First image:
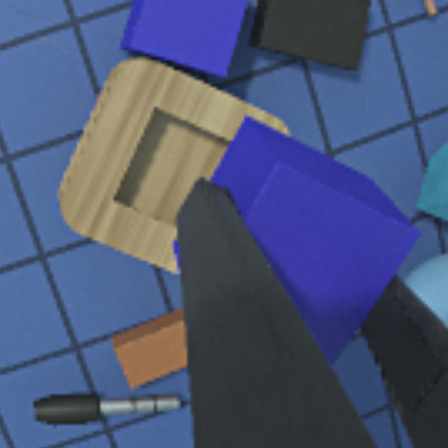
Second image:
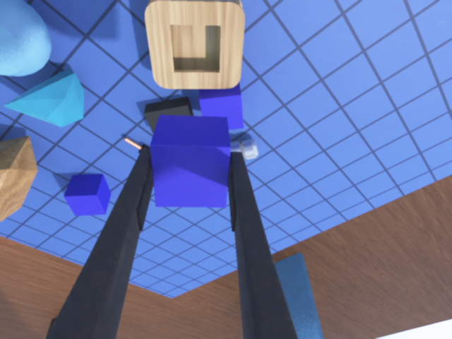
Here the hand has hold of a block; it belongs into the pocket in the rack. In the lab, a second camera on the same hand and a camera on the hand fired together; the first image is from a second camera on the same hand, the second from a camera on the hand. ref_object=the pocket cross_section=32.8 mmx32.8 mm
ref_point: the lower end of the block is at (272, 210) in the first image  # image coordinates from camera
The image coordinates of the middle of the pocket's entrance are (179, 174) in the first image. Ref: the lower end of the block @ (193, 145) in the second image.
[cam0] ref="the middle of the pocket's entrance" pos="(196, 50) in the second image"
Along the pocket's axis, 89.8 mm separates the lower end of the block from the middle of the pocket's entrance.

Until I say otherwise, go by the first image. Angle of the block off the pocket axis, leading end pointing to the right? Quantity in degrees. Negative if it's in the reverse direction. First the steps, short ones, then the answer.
Leading end at (272, 210)
20 mm back along its center line: (295, 252)
If it were straight, that would be at (304, 232)
The difference has a component of 7.5 px to the left
At about 5.03 px/mm, that's 7.5 / 5.03 = 1.5 mm
Its rear end leans asin(1.5 / 20) = 4° that way, so its leading end points to the right
So: 4
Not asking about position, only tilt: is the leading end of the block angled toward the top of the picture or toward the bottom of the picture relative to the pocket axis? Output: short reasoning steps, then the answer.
Leading end at (272, 210)
20 mm back along its center line: (295, 252)
If it were straight, that would be at (304, 232)
The difference has a component of 19.8 px toward the bottom of the picture
At about 5.22 px/mm, that's 19.8 / 5.22 = 3.8 mm
Its rear end leans asin(3.8 / 20) = 11° that way, so its leading end points toward the top of the picture
So: up
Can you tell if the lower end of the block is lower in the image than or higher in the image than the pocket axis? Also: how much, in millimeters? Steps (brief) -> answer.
Leading end at (272, 210), pocket at (179, 174)
Gap along the axis ≈ 89.8 mm
Pushed straight in, it lands at (188, 153)
Its miss has a component of 20.6 px toward the top of the picture
Scale that way ≈ 3.08 px/mm
Offset = 20.6 / 3.08 = 6.7 mm
So: higher, 6.7 mm
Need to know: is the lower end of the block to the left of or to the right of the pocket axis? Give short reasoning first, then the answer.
Leading end at (272, 210), pocket at (179, 174)
Gap along the axis ≈ 89.8 mm
Pushed straight in, it lands at (188, 153)
Its miss has a component of 8.9 px to the right
Scale that way ≈ 3.05 px/mm
Offset = 8.9 / 3.05 = 2.9 mm
So: right
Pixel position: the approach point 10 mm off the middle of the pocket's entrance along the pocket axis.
(185, 179)
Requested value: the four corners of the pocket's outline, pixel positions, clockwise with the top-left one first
(154, 106), (245, 147), (203, 238), (112, 200)
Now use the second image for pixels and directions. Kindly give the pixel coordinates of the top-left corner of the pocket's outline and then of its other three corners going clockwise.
(169, 24), (220, 25), (219, 72), (173, 72)
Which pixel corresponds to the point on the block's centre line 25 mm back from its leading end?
(191, 173)
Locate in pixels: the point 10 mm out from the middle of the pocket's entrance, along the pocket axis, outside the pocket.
(195, 56)
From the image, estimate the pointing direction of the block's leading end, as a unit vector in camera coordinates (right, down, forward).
[-0.05, -0.55, 0.83]
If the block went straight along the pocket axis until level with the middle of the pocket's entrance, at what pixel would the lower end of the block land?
(196, 60)
